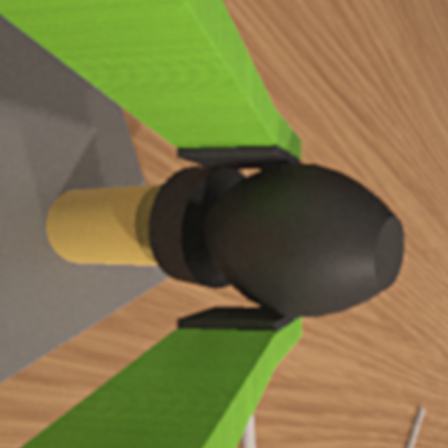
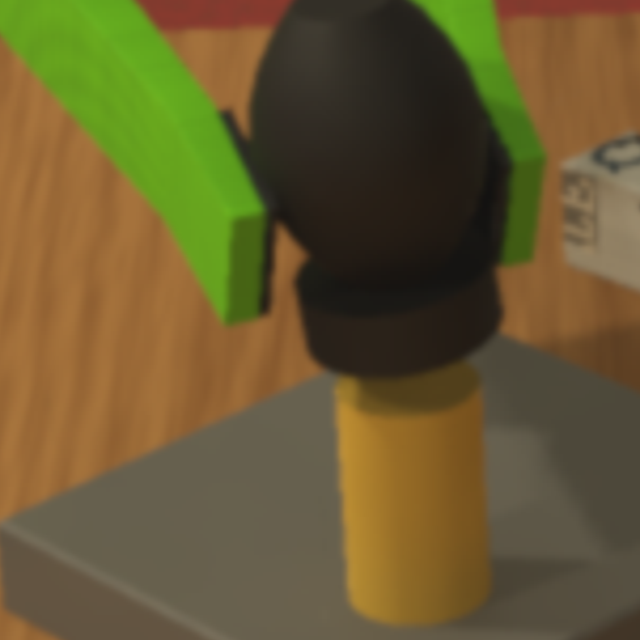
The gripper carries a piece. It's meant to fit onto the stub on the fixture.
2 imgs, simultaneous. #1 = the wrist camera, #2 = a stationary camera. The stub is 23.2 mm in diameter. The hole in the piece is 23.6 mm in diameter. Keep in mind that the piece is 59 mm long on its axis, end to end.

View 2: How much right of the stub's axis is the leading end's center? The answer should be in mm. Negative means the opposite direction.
0.0
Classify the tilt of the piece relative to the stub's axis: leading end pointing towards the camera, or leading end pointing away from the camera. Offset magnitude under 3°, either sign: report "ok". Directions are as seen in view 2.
ok
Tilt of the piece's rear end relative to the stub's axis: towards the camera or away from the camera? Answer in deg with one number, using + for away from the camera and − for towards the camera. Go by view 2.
-2
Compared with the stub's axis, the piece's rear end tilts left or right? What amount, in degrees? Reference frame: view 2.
Left, 7°
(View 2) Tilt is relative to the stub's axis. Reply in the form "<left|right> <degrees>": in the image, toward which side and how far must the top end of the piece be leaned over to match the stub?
right 7
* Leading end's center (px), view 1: [193, 224]
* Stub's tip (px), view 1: [167, 224]
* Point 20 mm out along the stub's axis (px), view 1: [222, 224]
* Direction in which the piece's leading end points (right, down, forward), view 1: [-0.86, -0.12, 0.49]
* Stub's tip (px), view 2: [408, 383]
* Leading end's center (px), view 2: [405, 329]
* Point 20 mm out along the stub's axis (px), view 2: [401, 271]
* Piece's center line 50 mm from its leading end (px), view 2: [351, 49]
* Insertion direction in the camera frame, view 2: [0.00, 0.92, 0.39]
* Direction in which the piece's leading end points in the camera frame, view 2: [0.11, 0.90, 0.43]
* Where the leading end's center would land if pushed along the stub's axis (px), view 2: [408, 383]
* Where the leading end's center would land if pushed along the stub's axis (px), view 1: [167, 224]
